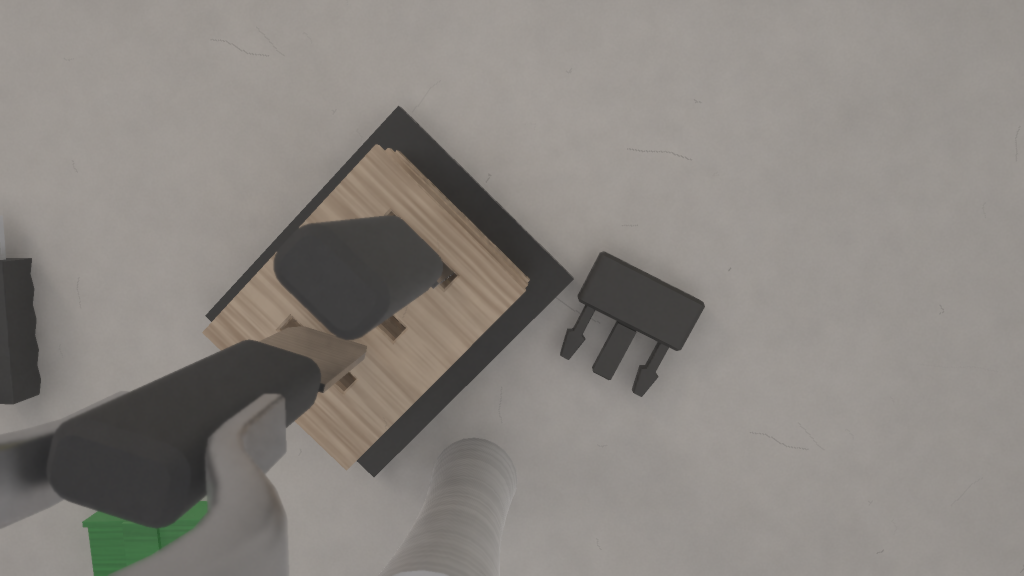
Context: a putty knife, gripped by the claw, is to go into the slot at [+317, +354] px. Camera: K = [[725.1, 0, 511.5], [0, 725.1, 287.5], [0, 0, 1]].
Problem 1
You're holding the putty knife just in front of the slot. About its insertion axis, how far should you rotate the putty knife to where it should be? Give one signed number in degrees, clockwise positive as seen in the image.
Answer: +28°
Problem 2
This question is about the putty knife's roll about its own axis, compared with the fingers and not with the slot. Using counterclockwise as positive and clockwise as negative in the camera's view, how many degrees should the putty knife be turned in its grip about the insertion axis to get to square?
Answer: +16°
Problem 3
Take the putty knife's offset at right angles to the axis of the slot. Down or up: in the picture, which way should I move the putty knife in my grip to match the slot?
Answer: down
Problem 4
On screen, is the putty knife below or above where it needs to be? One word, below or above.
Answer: above
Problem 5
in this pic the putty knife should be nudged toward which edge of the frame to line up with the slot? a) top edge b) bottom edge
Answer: b
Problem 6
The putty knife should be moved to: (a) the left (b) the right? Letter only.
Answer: a
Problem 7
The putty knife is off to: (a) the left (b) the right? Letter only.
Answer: b
